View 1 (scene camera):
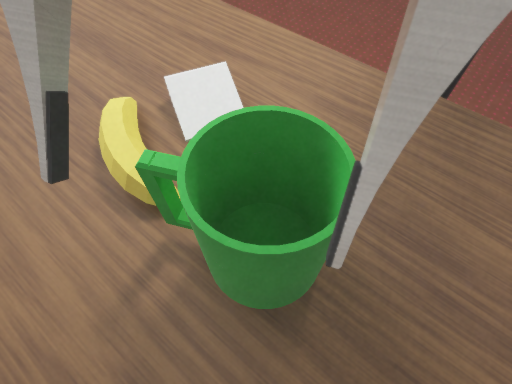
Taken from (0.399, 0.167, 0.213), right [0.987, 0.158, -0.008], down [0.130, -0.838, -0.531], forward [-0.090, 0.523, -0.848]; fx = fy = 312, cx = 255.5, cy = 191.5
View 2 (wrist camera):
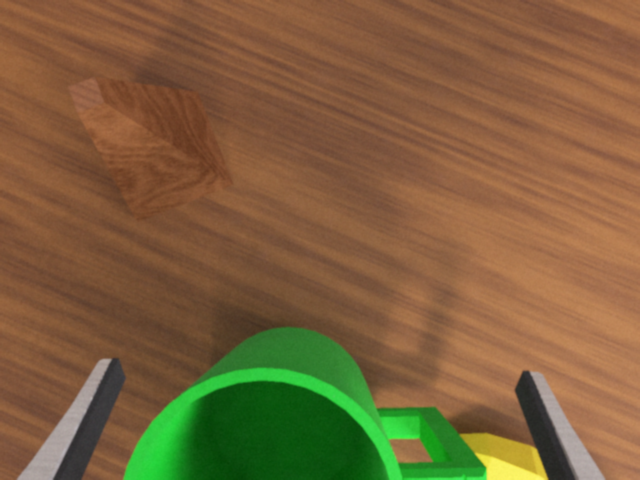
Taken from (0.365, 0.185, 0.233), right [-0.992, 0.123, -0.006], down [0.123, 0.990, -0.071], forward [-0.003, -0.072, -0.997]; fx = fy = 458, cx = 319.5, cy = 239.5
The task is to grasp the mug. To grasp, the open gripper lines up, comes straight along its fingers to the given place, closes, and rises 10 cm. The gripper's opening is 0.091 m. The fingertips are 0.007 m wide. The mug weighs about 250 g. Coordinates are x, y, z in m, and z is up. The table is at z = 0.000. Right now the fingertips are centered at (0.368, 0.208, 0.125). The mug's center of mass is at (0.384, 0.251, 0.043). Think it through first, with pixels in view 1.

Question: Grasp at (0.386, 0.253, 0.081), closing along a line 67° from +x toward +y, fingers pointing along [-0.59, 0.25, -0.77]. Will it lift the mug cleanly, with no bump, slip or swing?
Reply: Open fingertips: (205, 258) and (300, 128)
Their height above the table: 0.081 m
Way in: clear.
The fingers overlap it by 0.026 m from their tips.
Width at the pads: 0.080 m
Once gripped, the pads press on it head-on.
Weight: about 250 g
Center of mass: (255, 221)
The pads can hold that.
Answer: Yes.
